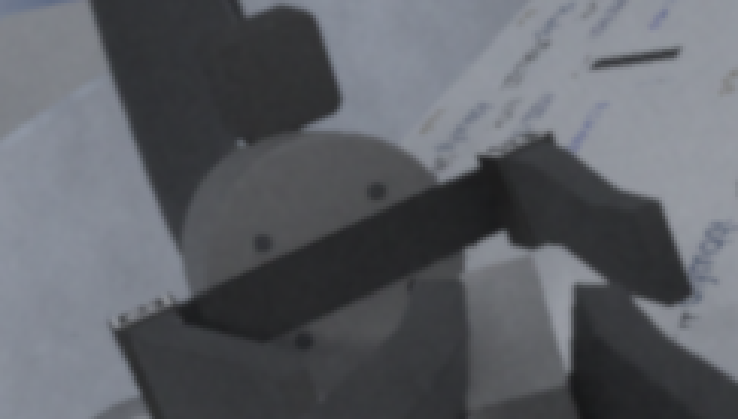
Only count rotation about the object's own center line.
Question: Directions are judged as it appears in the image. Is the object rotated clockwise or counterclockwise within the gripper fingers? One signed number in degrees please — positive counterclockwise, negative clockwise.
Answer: 18
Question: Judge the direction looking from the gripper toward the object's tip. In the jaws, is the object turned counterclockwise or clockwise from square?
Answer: counterclockwise
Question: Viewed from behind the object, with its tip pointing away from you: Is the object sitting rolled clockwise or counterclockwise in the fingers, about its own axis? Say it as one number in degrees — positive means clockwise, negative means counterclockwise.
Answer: -18
